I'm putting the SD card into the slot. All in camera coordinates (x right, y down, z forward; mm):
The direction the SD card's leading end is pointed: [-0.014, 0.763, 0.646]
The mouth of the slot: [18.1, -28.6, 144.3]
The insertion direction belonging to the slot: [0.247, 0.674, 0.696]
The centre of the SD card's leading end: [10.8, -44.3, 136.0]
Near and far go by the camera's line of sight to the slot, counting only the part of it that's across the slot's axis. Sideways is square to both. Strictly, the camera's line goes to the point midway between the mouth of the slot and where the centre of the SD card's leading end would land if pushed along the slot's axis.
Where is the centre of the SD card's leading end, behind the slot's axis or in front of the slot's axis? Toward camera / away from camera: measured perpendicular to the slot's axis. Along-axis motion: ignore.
Behind
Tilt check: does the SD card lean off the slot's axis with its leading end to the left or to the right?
Left
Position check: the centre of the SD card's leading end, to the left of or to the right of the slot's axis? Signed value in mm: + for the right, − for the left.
-2.7
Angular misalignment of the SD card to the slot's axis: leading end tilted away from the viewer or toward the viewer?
Toward
